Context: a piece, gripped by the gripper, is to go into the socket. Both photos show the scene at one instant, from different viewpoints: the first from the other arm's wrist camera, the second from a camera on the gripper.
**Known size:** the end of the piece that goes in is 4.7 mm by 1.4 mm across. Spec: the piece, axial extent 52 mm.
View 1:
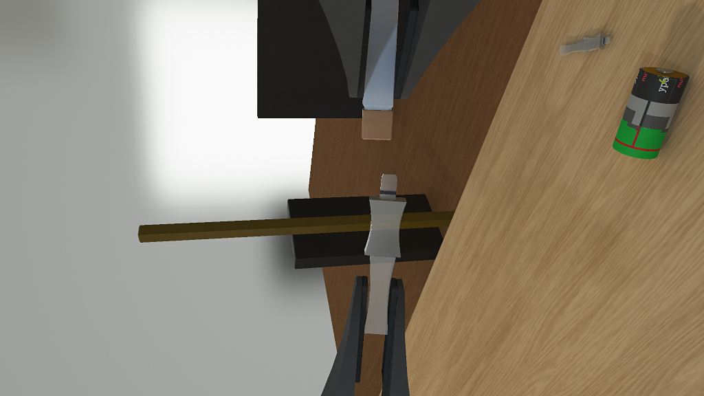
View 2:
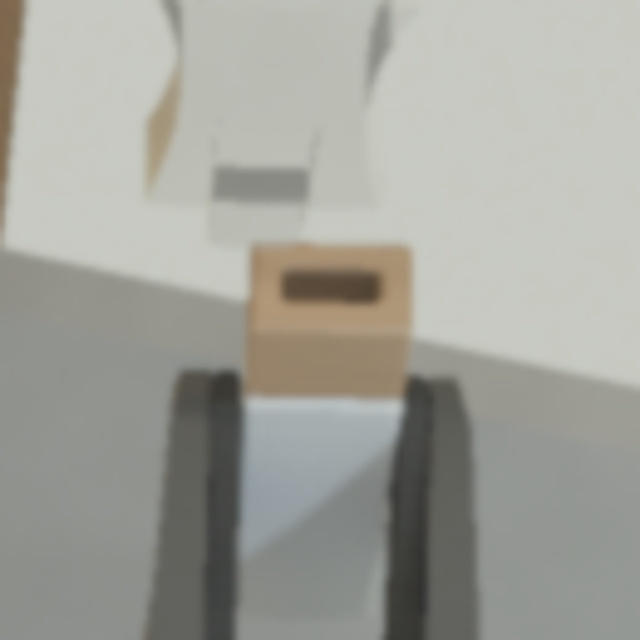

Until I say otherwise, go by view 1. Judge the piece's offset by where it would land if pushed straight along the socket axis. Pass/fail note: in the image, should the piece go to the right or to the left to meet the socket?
To the left
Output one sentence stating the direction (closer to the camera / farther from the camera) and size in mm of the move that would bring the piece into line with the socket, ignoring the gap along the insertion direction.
Move it 2.4 mm farther from the camera.
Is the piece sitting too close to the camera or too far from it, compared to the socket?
Too close
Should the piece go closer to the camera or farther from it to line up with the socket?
Farther
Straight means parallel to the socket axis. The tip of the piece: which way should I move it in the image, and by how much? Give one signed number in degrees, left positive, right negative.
2°
